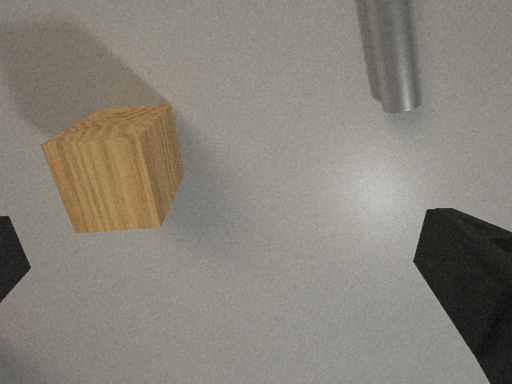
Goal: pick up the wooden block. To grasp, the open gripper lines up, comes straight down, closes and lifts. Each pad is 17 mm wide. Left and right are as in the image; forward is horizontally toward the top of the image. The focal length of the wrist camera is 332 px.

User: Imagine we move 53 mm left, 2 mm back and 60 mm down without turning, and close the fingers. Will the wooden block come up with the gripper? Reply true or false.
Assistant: true
